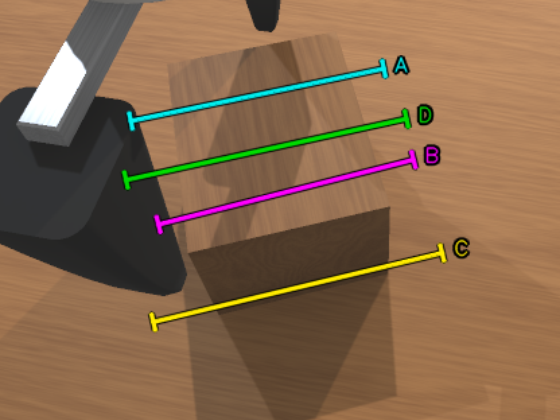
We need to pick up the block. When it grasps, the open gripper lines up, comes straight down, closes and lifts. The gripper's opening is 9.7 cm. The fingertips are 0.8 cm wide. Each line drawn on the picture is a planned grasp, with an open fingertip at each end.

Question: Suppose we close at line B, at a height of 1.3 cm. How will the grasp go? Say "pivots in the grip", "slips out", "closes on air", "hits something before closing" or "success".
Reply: success
